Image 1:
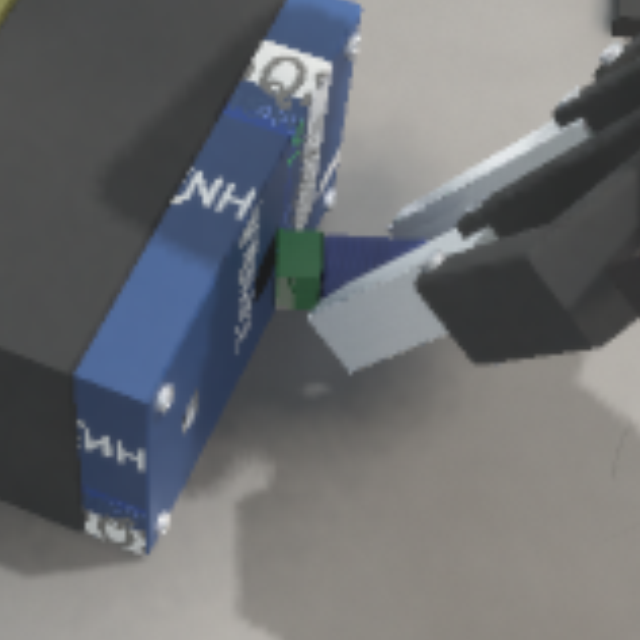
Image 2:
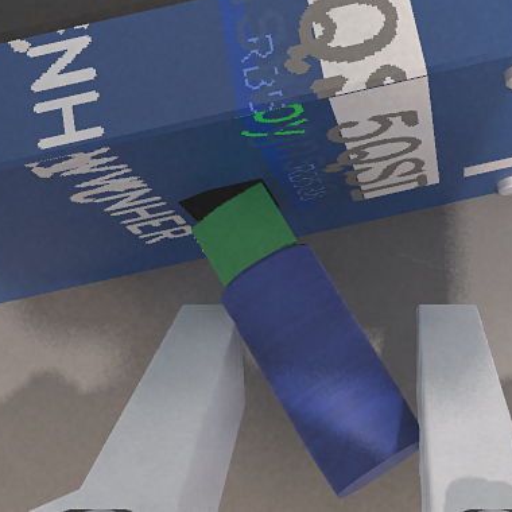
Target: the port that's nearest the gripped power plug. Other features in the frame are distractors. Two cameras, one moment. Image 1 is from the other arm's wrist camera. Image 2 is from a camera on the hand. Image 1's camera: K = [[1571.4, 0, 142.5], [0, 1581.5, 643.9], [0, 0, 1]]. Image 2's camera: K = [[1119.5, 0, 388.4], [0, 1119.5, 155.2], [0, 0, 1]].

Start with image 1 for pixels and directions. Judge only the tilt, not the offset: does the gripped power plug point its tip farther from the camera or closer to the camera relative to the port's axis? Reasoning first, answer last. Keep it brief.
If it were straight, the gripped power plug would be seen about 79° from end-on
It's seen about 91° from end-on
Its tail end leans 91 - 79 = 12° farther from the camera, so its tip points closer to the camera
Answer: closer

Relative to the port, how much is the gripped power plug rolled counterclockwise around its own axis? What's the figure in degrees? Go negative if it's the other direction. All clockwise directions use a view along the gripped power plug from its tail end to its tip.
-4

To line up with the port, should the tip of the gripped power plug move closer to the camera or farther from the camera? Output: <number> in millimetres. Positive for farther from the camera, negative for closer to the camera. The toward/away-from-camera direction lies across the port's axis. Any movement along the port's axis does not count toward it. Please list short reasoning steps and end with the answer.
Image 1: tip at (275, 272), port at (265, 269)
Image 2: tip at (231, 217), port at (229, 202)
Let g be the gap along the axis, d the offset away from image 1's camera, and s the offset downward in image 1
s ≈ -0.1 mm
In image 1 it looks 2.0 mm out along the axis: 0.98 g + 0.19 d = 2.0
In image 2 it looks 0.0 mm across the axis (right is positive): 0.72 d - 0.69 s = 0.0
Solving: g = 2.1 mm, d = -0.1 mm
Answer: 0.1
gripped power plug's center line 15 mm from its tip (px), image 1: (349, 276)
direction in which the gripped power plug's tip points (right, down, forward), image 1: [-1.00, -0.06, 0.05]
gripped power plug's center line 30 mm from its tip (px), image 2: (352, 417)
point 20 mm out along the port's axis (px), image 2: (255, 353)
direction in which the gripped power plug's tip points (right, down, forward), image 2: [-0.53, -0.79, 0.30]
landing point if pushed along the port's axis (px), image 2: (229, 202)
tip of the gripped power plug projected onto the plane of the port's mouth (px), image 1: (265, 268)

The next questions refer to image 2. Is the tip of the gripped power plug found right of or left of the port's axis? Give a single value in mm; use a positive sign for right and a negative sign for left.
0.0
